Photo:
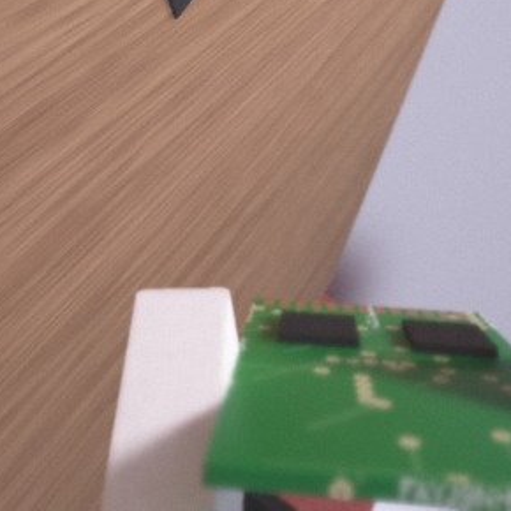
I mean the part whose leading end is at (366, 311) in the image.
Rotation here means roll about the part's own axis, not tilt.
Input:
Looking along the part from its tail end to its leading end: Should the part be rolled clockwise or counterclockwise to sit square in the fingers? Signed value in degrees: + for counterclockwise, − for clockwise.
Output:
4.7
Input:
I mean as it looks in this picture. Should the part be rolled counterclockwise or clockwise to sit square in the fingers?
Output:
counterclockwise
